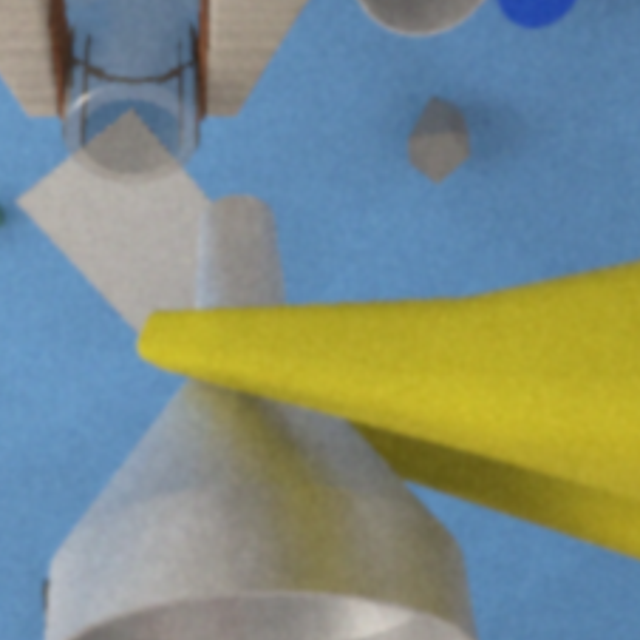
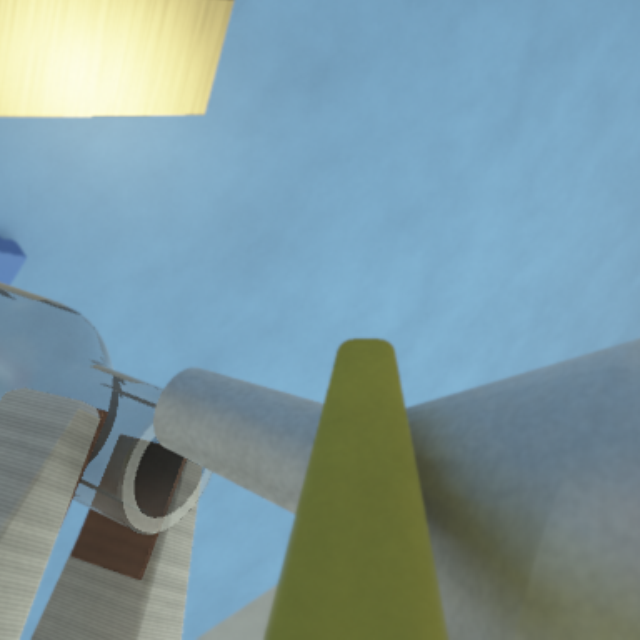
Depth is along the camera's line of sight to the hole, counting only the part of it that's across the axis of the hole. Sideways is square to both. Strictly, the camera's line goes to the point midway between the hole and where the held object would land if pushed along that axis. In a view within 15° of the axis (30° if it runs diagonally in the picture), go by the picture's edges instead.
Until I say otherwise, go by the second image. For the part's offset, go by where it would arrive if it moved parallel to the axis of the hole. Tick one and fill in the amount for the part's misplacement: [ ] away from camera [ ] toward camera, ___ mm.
Toward camera, 13.4 mm
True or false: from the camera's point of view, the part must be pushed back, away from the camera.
True
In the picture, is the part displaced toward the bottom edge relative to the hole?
No
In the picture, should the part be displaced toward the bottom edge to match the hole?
Yes
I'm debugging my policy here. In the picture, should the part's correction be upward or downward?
Downward
